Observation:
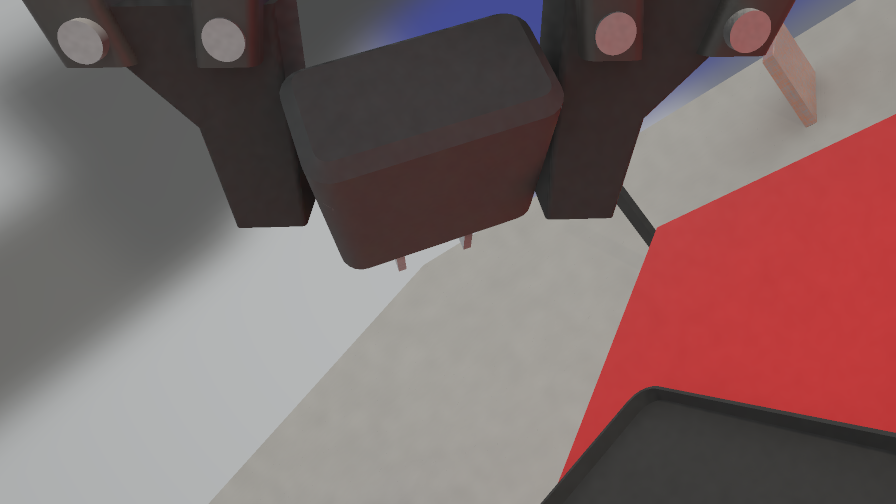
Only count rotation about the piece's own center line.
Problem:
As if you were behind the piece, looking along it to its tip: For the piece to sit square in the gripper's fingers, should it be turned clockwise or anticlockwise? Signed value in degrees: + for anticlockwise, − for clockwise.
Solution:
-18
